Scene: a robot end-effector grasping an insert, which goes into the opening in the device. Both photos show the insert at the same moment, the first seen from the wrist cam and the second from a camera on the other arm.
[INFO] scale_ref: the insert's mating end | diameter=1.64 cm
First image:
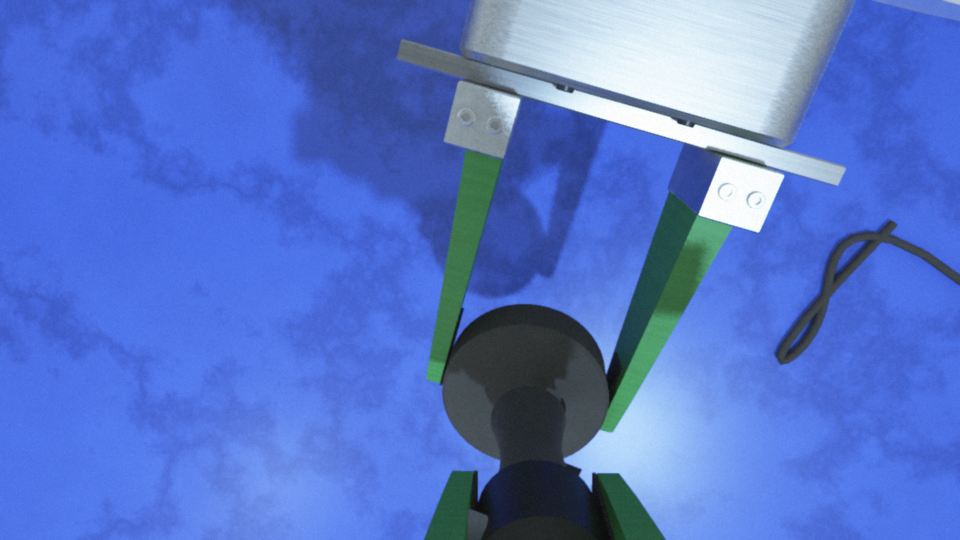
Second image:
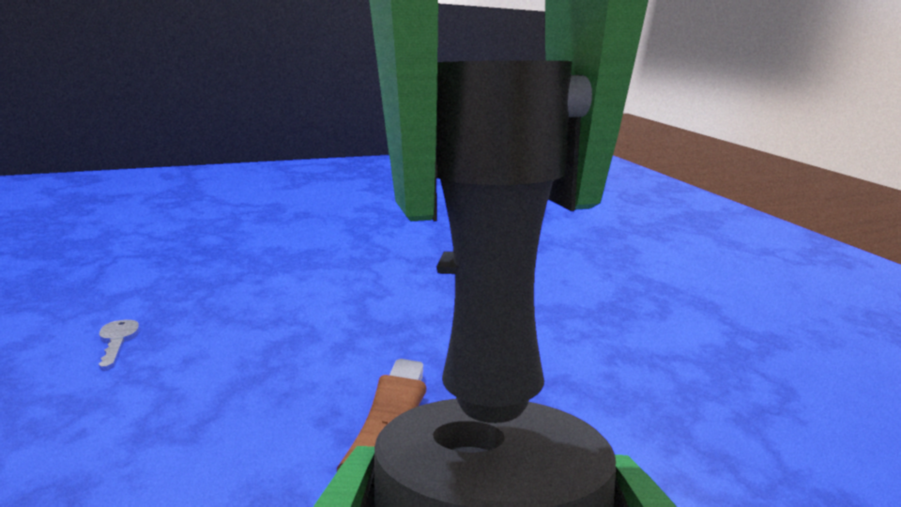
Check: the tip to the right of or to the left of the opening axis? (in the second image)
right
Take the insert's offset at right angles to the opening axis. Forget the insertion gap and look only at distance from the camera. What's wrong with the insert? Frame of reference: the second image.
Too close to the camera.
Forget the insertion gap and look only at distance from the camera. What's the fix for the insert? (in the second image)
Move it away from the camera.
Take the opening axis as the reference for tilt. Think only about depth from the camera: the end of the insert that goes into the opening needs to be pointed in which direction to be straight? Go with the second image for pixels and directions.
Toward the camera
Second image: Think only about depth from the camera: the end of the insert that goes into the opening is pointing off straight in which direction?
Away from the camera
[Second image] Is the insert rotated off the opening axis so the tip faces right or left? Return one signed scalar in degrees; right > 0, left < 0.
0.9
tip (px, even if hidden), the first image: [527, 411]
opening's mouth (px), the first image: [539, 408]
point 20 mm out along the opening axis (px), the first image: [538, 448]
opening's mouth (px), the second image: [468, 435]
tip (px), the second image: [492, 404]
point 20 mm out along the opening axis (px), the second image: [470, 352]
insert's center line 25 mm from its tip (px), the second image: [494, 301]
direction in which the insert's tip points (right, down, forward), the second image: [0.01, 0.95, 0.31]
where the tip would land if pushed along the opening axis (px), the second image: [491, 443]
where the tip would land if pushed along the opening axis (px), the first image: [528, 394]
